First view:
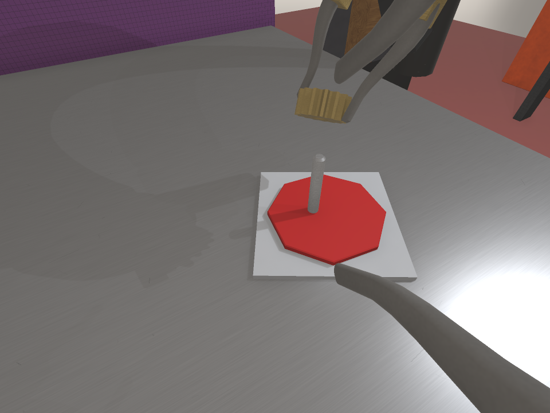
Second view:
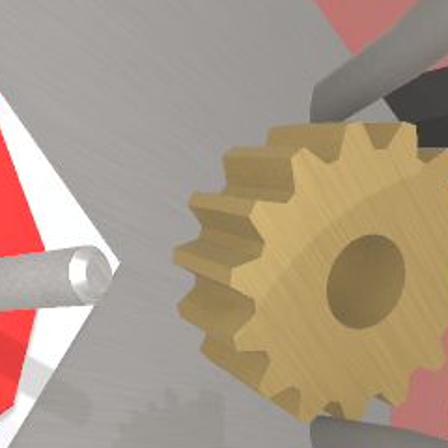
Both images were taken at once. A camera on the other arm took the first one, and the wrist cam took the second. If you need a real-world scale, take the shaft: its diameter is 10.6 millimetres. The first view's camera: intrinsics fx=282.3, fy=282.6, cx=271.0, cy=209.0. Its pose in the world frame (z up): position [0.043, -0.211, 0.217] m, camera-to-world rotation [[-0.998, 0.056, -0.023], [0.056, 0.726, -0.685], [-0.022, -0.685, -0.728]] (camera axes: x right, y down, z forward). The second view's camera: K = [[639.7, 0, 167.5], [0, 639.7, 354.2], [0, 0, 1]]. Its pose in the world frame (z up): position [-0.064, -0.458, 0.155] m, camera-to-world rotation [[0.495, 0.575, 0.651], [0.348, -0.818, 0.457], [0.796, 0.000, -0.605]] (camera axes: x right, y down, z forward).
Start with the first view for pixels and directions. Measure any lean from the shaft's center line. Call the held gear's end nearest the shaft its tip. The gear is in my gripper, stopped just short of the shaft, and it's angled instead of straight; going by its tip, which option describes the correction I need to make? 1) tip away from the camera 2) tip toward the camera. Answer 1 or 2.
1
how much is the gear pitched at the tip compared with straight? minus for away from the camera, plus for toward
+33.3°
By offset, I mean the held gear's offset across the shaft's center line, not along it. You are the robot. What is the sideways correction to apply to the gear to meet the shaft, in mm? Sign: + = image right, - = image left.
+3 mm
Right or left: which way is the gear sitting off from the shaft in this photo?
left
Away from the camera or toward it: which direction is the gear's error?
Toward the camera.
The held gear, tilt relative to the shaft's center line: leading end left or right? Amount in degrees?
Left, 5.7°
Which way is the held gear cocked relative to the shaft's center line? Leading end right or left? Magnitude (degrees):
Left, 5.7°
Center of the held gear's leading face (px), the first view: [320, 118]
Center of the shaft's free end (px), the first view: [319, 156]
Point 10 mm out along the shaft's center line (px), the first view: [320, 145]
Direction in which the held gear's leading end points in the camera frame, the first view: [-0.18, 0.95, 0.25]
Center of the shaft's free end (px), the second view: [99, 274]
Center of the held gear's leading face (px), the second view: [292, 261]
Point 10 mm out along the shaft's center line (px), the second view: [143, 269]
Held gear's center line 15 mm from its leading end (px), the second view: [356, 279]
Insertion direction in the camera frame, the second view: [-0.80, 0.00, 0.61]
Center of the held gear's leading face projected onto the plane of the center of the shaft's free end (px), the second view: [115, 278]
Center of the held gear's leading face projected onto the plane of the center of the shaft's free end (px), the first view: [315, 158]
